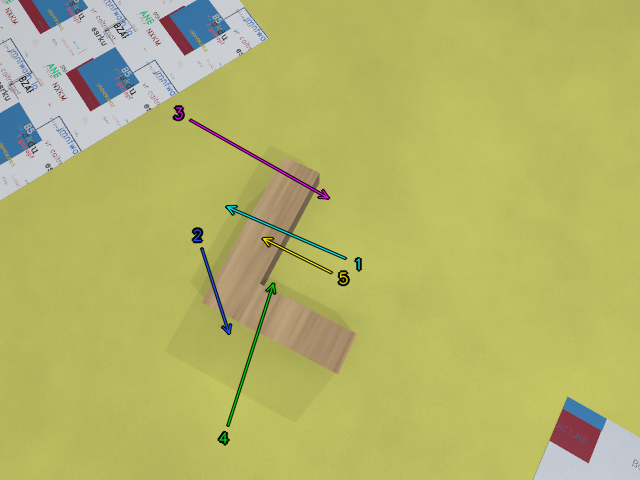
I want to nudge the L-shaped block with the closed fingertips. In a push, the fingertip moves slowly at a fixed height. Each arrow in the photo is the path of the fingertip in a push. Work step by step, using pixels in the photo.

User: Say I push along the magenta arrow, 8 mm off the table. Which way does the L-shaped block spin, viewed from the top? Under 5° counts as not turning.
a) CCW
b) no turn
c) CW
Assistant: Center of mass: (277, 271)
Path: (190, 120) to (327, 197)
Looking along the push, its line passes 40 mm left of the center of mass.
Pushing on the left turns it clockwise.
Answer: c
